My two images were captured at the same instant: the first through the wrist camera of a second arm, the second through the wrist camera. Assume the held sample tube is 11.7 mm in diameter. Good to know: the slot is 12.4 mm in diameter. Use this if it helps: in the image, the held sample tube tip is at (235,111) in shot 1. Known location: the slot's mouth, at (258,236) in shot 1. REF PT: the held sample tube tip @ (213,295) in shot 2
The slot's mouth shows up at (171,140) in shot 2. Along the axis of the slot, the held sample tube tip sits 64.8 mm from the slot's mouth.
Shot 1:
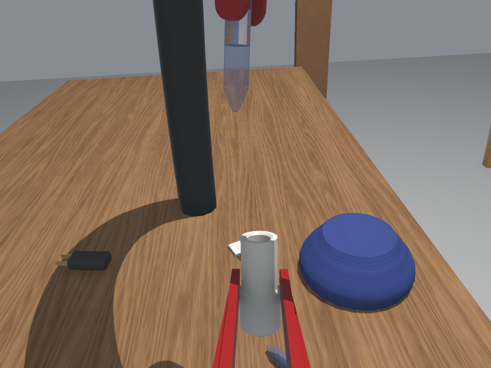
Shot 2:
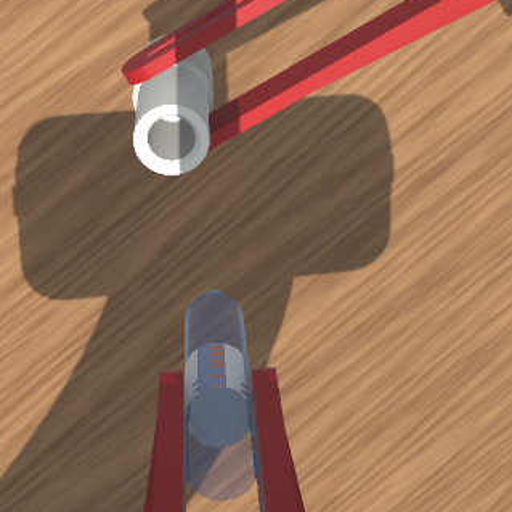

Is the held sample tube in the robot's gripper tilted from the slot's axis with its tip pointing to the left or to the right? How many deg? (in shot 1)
left, 3°
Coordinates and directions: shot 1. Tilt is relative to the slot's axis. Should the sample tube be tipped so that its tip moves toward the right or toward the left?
Its tip should move toward the right.
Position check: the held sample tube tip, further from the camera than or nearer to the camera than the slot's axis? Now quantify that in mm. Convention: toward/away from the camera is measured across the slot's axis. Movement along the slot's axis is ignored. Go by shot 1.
nearer, 5 mm
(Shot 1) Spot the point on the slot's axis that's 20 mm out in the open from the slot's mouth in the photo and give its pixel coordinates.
(258,199)
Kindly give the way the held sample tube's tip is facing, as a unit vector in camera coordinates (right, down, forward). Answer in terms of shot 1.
[-0.03, 0.97, 0.24]
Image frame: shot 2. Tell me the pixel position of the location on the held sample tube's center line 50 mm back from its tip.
(219,434)
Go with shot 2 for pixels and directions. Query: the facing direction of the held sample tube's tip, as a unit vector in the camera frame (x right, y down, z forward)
[0.01, -0.28, 0.96]
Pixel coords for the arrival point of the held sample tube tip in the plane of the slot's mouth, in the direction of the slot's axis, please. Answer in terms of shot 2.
(208,163)
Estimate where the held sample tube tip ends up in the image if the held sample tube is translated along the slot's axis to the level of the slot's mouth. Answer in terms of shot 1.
(238,240)
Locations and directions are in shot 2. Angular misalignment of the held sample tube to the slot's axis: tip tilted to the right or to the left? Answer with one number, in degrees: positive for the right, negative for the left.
0
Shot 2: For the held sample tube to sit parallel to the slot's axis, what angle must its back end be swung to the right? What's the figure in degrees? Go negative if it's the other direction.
0
